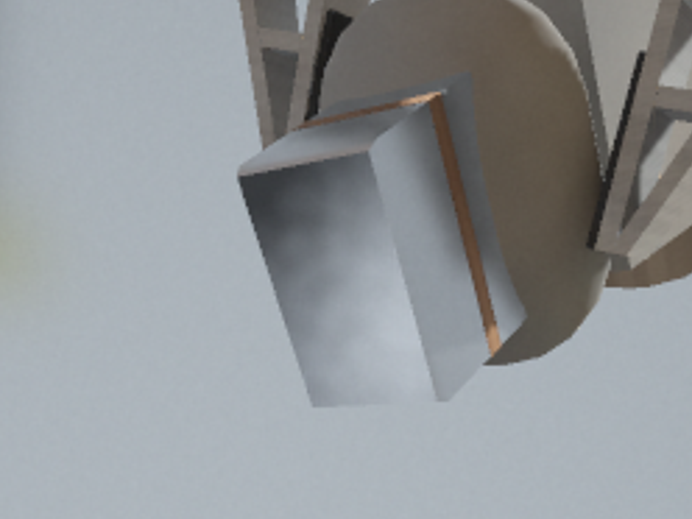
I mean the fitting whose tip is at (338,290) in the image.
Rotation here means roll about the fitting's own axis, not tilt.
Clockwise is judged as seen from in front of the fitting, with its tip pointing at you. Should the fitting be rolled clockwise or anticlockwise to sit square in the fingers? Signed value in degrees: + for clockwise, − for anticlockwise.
19
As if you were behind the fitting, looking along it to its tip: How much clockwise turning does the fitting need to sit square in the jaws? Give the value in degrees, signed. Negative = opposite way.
-19
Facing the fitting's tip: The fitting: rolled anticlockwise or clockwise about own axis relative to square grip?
anticlockwise
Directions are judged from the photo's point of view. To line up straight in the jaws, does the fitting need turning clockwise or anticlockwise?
clockwise
